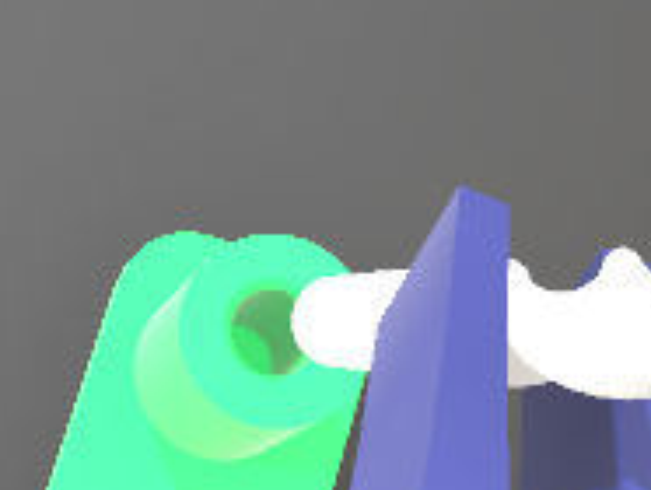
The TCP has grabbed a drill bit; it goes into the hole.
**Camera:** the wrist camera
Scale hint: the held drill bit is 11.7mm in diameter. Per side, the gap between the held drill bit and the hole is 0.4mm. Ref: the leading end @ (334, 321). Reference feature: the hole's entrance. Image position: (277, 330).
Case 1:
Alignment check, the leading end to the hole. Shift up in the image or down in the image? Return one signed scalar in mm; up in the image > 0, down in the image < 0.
+2.2
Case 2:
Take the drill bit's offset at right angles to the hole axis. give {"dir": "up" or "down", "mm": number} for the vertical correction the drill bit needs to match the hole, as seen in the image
{"dir": "up", "mm": 2.2}
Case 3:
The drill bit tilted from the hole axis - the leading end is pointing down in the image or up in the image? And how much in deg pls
up, 11 degrees
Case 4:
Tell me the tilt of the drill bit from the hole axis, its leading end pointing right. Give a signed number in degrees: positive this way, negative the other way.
+3
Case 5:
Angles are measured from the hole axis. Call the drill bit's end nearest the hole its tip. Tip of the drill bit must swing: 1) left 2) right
1
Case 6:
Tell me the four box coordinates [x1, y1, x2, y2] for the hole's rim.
[232, 286, 320, 375]
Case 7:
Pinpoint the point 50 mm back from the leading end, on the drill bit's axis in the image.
(435, 322)
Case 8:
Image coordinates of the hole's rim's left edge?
(232, 327)
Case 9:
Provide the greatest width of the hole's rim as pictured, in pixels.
90 px
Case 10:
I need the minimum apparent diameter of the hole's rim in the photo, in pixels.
86 px
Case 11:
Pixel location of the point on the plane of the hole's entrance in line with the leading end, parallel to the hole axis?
(296, 347)
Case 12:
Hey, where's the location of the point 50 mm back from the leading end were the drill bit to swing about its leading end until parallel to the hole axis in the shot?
(465, 231)
